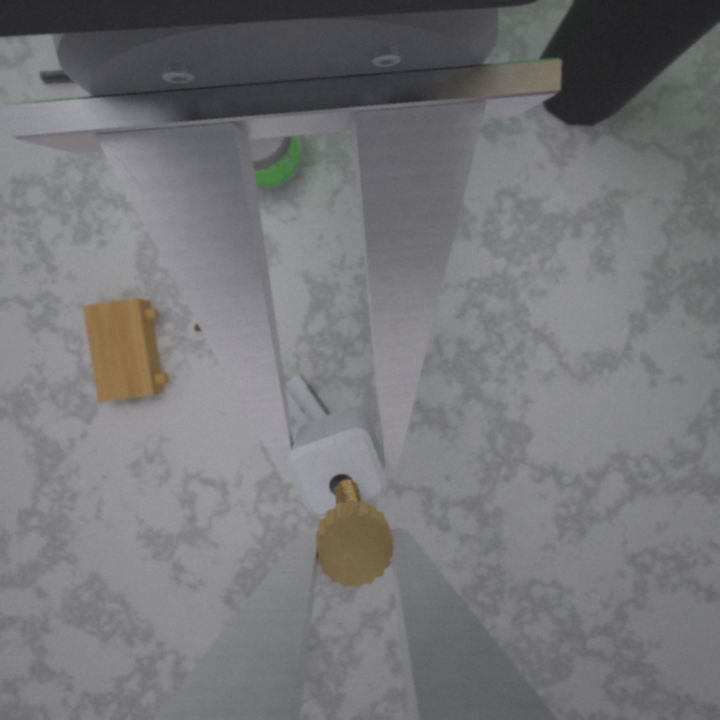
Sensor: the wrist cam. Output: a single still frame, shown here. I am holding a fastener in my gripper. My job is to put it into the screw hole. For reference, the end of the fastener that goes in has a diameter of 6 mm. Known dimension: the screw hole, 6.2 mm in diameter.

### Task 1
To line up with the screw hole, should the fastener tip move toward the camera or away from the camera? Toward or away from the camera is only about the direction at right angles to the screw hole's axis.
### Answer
toward

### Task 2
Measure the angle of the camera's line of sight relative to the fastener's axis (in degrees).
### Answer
22.2°

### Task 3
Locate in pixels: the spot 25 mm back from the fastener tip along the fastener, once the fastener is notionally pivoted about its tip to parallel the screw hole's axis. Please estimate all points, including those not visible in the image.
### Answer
[345, 552]

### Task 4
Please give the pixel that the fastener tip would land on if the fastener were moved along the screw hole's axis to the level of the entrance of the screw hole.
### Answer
[347, 489]

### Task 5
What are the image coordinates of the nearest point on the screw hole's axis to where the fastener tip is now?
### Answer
[341, 486]

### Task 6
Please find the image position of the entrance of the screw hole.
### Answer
[341, 485]

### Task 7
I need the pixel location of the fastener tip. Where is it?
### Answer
[347, 490]

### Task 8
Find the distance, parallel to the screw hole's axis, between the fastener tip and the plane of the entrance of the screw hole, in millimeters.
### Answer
0 mm

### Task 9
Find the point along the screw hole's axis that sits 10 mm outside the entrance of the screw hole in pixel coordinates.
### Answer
[340, 506]

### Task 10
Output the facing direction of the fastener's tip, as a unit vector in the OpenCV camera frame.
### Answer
[-0.10, -0.11, 0.99]

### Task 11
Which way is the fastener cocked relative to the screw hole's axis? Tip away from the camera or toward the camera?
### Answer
away

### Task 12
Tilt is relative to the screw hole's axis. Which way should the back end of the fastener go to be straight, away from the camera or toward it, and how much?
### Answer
Away from the camera, 5.1 degrees.

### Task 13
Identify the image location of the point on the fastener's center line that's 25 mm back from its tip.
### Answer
[354, 541]

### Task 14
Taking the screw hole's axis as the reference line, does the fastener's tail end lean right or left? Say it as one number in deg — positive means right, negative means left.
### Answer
3.8

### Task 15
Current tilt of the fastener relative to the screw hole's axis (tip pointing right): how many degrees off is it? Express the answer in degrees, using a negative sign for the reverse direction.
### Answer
-3.8

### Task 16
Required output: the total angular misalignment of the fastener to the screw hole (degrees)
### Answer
6.3°
